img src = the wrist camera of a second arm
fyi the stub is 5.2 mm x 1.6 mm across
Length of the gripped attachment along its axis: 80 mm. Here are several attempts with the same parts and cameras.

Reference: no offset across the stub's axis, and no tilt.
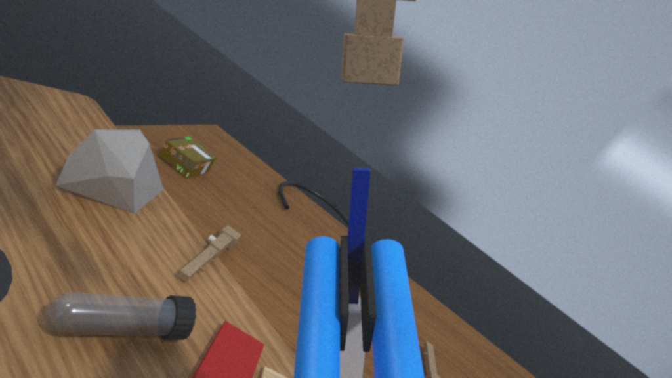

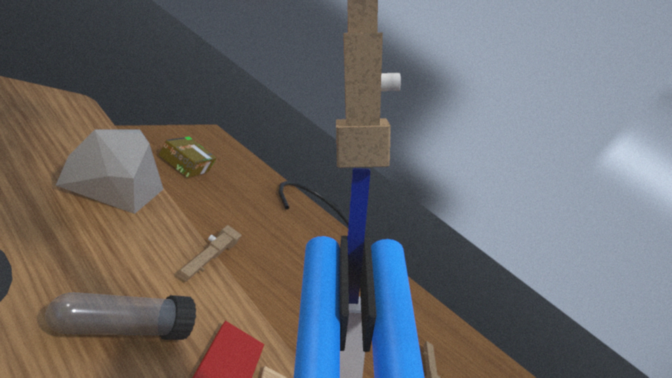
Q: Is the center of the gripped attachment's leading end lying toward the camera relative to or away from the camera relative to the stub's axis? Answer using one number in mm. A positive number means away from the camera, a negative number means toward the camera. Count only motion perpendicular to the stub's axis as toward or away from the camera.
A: 0.0
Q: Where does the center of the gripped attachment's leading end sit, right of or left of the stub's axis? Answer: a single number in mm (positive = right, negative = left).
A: 0.0
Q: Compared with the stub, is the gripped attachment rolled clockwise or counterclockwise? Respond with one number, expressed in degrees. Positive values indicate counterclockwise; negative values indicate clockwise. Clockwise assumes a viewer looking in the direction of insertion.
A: 0
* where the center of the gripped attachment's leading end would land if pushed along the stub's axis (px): (361, 168)
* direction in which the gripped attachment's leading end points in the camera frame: [0.02, 0.94, 0.35]

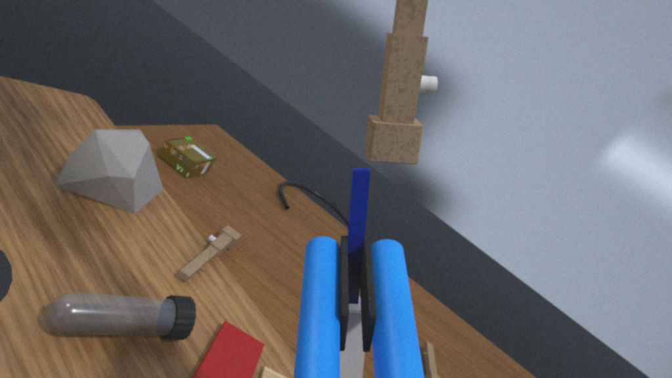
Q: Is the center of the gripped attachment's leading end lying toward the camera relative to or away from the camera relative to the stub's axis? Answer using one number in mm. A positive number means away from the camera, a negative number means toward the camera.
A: 7.0
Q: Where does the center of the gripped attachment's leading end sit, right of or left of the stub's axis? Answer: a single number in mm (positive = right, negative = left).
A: 8.2
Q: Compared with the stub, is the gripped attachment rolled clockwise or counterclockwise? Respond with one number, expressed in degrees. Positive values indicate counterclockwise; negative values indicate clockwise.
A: 3
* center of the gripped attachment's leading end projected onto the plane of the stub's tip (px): (389, 163)
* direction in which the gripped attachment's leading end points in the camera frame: [-0.09, 0.93, 0.36]

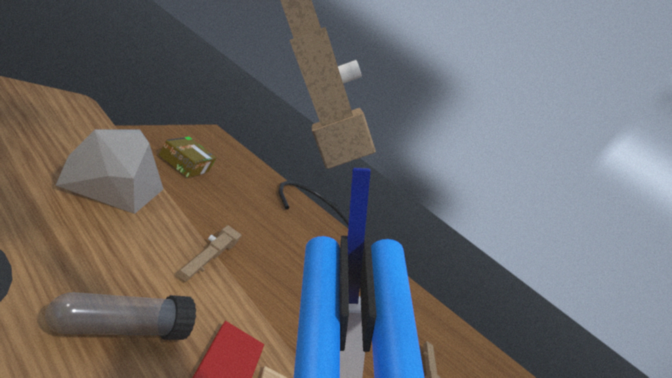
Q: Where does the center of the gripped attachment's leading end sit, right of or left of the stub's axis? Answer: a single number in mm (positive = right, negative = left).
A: -3.8
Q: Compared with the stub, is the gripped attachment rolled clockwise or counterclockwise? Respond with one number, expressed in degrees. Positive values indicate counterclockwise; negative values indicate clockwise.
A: 3
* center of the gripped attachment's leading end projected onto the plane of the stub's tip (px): (348, 167)
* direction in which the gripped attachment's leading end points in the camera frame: [0.32, 0.89, 0.32]

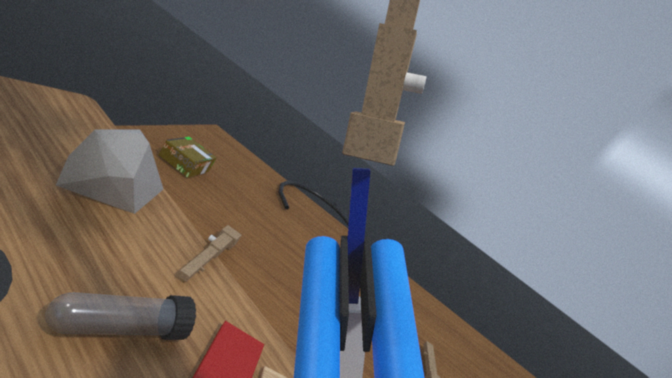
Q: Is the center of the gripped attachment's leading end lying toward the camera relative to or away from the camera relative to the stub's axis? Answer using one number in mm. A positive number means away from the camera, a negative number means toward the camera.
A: -1.4
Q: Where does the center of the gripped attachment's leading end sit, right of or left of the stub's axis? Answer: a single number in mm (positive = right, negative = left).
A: 2.1
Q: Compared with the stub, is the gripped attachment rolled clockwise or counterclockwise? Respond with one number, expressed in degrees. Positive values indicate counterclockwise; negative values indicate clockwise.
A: -12
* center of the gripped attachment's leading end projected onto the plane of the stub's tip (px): (368, 170)
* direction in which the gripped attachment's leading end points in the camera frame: [-0.20, 0.95, 0.25]

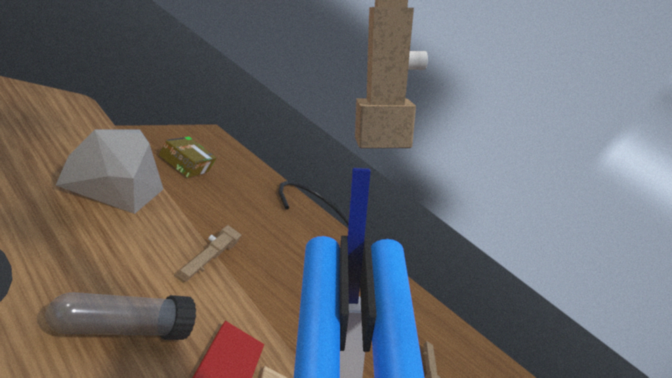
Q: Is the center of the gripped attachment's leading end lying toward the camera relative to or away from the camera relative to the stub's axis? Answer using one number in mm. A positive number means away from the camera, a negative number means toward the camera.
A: -0.5
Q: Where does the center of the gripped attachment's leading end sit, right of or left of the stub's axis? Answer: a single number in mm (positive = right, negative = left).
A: 5.3
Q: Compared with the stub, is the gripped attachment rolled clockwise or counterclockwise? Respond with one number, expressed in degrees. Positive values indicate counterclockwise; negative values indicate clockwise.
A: 3
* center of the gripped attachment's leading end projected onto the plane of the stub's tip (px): (379, 170)
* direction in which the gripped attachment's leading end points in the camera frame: [-0.02, 0.92, 0.38]

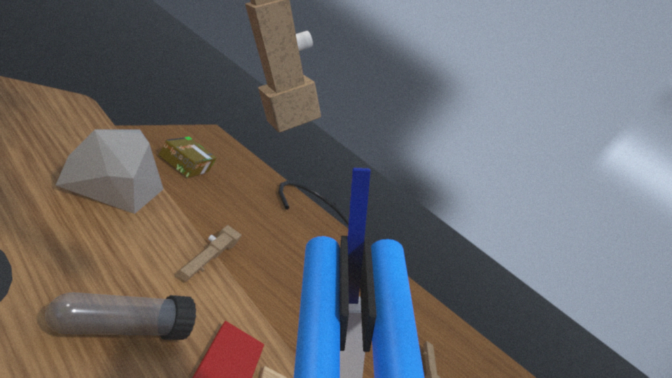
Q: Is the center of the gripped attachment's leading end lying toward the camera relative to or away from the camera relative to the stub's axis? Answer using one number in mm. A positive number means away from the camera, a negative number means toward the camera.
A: 15.7
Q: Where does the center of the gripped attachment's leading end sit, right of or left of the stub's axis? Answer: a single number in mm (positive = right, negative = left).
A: -21.5
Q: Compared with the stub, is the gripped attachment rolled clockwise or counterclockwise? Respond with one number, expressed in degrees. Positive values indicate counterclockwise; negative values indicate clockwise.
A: 26
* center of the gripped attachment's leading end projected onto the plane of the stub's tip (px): (293, 149)
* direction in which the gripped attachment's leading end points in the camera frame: [0.15, 0.81, 0.57]

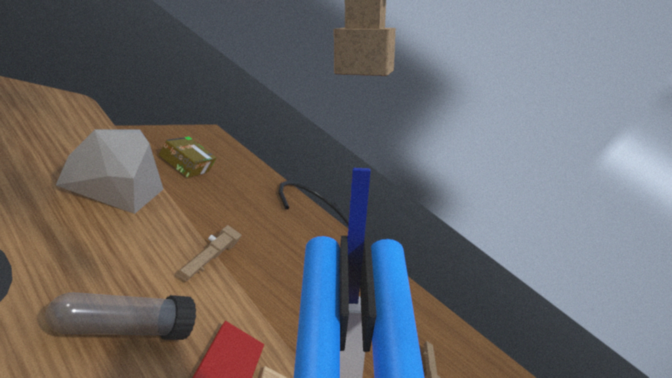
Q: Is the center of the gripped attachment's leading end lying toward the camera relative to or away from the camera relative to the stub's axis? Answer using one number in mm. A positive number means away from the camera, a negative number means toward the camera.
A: 3.9
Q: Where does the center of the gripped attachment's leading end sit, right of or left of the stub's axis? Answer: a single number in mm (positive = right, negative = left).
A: -1.4
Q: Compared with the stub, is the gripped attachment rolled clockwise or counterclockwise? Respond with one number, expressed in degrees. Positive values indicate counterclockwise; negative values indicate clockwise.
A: -16
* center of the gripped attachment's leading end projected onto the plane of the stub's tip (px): (357, 163)
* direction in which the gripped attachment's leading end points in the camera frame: [0.01, 0.92, 0.39]
